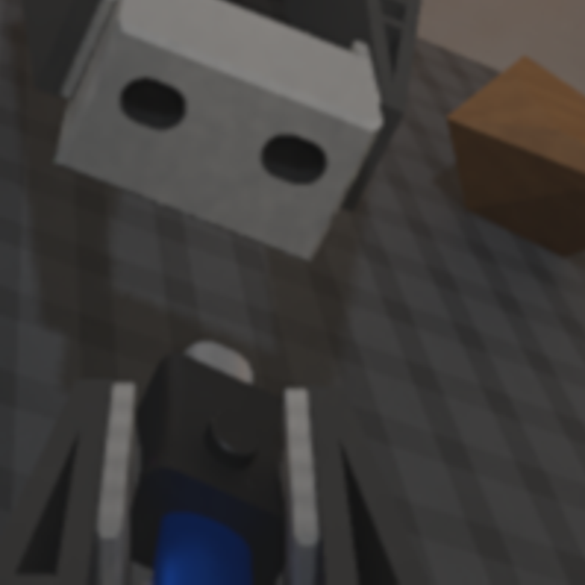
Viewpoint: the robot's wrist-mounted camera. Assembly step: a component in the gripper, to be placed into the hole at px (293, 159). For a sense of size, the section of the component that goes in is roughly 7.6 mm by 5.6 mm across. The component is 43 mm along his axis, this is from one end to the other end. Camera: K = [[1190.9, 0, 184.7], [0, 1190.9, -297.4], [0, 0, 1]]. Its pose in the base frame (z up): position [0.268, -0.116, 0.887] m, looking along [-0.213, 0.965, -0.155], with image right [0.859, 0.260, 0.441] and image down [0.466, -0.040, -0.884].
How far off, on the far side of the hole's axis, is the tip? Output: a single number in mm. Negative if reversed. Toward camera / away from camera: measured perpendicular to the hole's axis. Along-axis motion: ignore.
+7
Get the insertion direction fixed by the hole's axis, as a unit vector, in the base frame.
[-0.29, 0.96, 0.06]
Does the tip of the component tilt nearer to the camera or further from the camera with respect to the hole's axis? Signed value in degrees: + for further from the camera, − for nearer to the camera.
+6
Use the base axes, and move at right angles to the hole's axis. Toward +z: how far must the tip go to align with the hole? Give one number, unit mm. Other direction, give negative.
+11
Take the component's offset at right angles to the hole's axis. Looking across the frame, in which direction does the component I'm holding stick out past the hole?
To the left.
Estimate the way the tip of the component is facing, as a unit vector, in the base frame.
[-0.21, 0.98, -0.02]
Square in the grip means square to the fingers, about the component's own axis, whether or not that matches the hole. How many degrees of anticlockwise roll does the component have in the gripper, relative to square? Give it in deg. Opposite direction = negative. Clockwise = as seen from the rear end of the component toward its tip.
-23
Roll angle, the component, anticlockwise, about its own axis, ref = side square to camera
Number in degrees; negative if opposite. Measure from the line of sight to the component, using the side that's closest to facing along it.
-21
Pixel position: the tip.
[215, 369]
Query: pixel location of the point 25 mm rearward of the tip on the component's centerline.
[203, 576]
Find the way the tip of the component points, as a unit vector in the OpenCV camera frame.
[0.06, -0.12, 0.99]
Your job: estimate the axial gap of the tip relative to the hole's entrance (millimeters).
25 mm
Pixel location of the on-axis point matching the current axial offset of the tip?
[308, 306]
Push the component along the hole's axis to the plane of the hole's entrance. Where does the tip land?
[216, 214]
